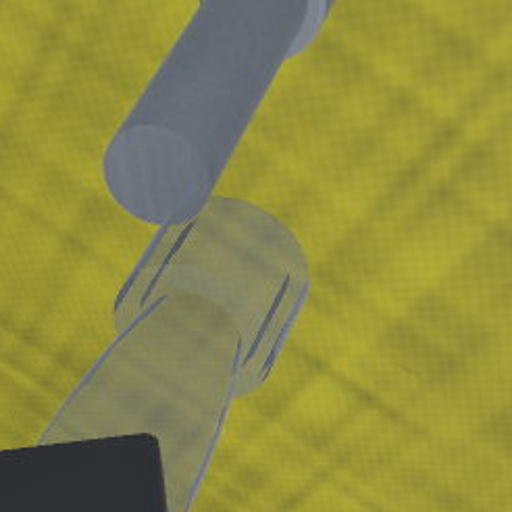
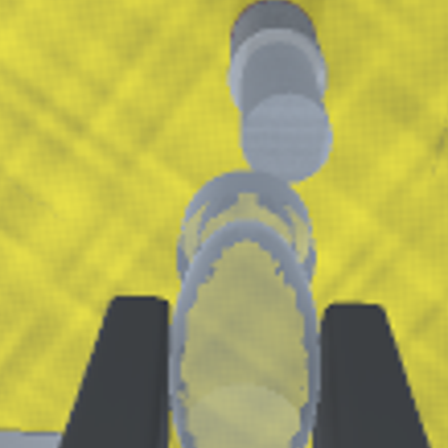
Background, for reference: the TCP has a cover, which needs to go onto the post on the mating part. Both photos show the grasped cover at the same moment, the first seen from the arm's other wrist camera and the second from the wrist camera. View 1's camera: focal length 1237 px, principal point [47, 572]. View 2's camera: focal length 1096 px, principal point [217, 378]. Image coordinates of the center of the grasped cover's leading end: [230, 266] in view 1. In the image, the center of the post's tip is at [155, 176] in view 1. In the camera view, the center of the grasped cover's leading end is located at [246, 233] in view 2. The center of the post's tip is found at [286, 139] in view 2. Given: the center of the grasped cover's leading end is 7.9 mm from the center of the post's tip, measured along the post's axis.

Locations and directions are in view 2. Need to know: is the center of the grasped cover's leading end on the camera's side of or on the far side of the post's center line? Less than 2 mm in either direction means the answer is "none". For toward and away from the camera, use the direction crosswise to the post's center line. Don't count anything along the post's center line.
Far side
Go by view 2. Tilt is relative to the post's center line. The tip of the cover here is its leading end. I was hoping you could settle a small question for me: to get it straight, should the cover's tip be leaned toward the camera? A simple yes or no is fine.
Yes
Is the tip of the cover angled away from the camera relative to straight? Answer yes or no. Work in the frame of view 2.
yes
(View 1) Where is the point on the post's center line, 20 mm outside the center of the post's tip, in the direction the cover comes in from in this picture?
[88, 289]
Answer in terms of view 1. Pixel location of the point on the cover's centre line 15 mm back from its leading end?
[179, 359]
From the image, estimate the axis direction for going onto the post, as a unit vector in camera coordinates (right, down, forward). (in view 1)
[0.38, -0.73, 0.57]
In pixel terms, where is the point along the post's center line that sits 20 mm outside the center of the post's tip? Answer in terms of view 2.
[292, 182]
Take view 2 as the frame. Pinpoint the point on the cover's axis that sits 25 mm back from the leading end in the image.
[245, 299]
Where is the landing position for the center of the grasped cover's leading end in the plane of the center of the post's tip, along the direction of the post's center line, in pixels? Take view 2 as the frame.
[246, 214]
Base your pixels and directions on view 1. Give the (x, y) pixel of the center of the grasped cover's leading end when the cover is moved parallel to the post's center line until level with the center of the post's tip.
[252, 222]
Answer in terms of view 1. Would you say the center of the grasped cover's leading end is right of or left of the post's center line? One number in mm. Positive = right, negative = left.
11.4
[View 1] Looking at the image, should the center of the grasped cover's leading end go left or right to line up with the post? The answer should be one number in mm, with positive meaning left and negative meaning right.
11.4
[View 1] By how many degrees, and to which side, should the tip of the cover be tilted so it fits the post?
2° to the left
